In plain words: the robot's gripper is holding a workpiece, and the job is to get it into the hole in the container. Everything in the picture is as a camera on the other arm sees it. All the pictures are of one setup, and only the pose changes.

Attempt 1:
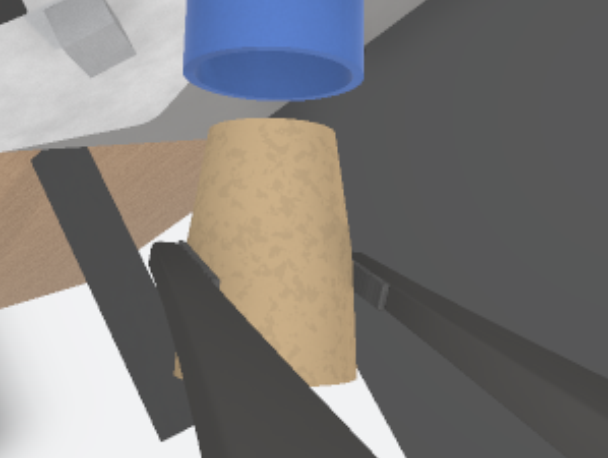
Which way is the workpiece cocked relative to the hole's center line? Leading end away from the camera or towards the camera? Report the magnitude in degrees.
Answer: 0°
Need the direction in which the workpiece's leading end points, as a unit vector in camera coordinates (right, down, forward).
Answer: [0.02, -0.98, 0.21]
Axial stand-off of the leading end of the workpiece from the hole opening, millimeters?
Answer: 11.4 mm

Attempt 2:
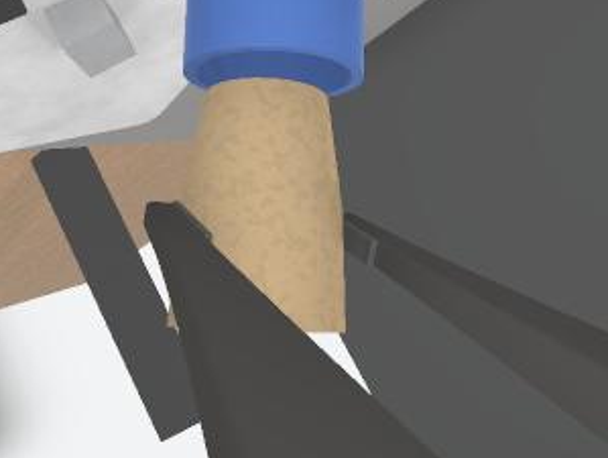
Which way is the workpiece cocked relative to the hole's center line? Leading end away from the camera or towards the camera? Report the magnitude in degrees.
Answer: 2° away
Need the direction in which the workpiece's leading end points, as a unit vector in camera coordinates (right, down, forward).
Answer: [0.04, -0.97, 0.24]
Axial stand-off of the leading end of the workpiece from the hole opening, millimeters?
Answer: 3.5 mm

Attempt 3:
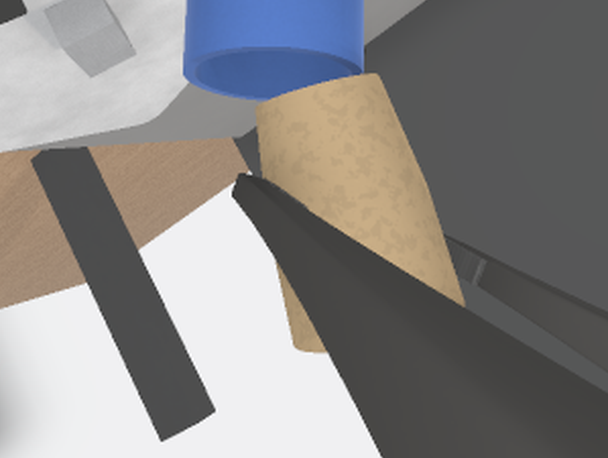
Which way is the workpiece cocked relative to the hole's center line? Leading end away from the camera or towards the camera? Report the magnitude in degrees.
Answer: 9° towards
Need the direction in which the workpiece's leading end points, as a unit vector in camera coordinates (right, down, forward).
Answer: [-0.25, -0.97, 0.06]
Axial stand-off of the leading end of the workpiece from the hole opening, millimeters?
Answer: 4.0 mm

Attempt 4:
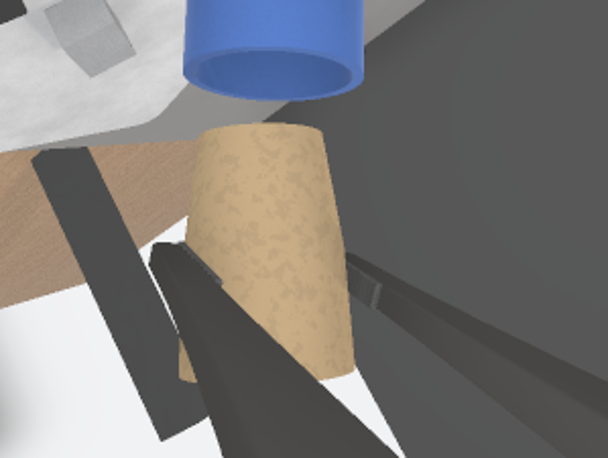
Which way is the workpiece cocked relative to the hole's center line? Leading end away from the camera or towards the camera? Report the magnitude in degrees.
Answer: 1° towards
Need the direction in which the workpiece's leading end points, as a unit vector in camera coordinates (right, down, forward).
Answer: [-0.03, -0.98, 0.18]
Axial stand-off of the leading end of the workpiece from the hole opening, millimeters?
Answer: 11.3 mm
